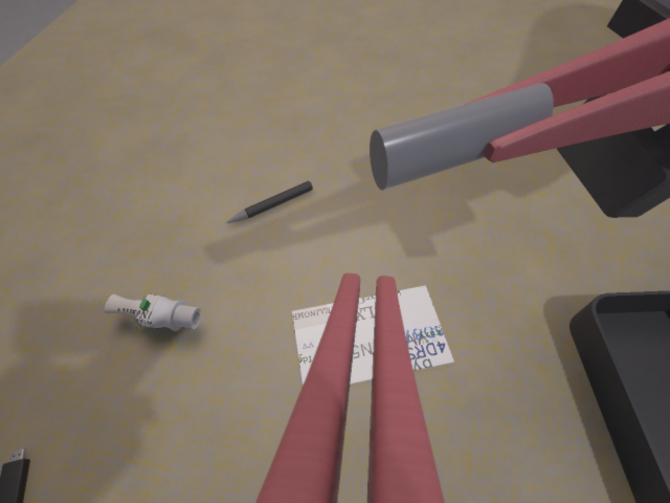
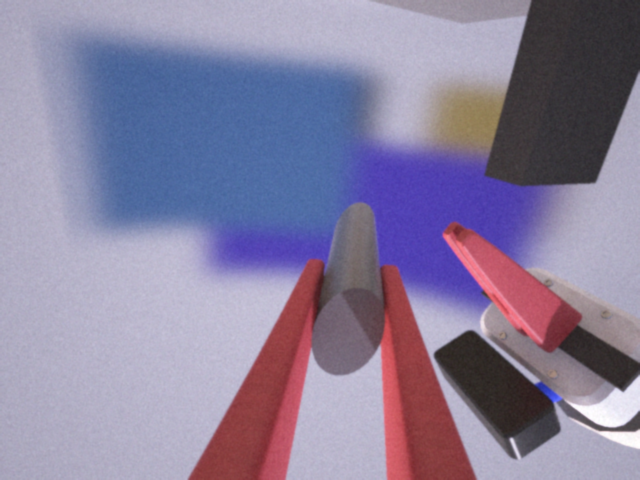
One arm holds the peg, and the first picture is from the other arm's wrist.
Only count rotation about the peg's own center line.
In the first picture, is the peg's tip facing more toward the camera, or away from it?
Toward
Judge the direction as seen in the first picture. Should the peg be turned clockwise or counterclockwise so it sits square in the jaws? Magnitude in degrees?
Clockwise, 15 deg
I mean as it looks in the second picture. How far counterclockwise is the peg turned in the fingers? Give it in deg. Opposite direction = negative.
-15
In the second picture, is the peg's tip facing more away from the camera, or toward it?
Away
